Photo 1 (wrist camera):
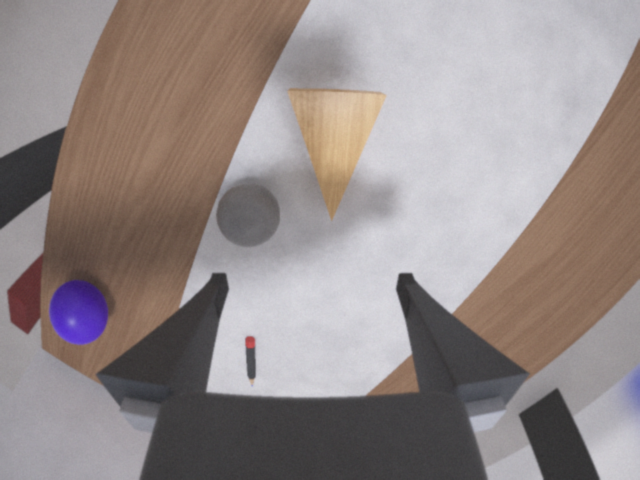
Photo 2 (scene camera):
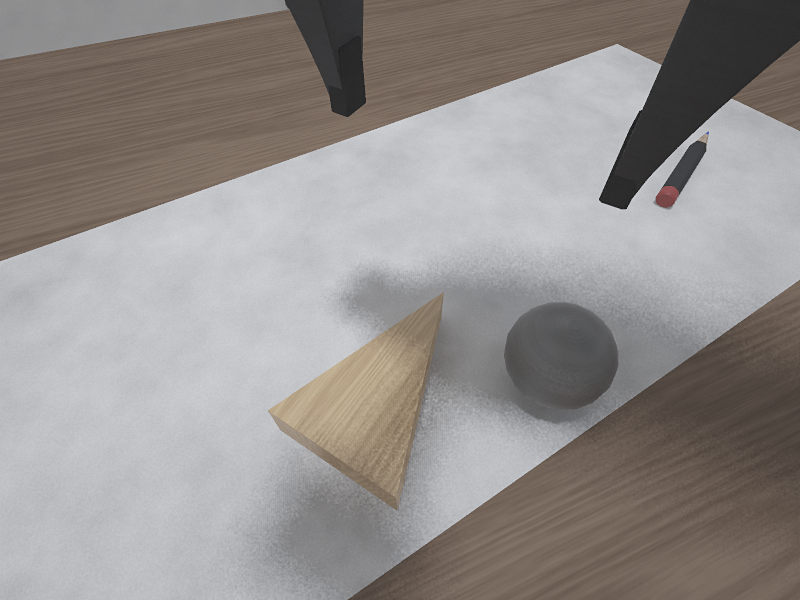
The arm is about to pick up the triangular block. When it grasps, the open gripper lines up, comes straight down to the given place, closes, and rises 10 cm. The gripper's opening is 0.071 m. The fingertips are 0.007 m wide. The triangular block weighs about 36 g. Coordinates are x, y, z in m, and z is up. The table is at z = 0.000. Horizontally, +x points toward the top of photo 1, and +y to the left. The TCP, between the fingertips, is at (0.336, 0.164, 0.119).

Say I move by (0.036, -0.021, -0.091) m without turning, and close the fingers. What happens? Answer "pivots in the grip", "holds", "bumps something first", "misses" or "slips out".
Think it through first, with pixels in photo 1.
Open fingertips: (288, 139) and (402, 142)
Their height above the table: 0.028 m
Way in: clear.
Between the pads: nothing. They close 0.006 m short of it.
Answer: misses

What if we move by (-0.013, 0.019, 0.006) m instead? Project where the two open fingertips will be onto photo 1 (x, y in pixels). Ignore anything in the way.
(190, 312) and (352, 316)

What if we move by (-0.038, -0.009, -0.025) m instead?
(264, 306) and (392, 305)

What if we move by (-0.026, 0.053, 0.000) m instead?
(140, 317) and (275, 325)

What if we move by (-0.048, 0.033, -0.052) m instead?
(208, 288) and (317, 289)
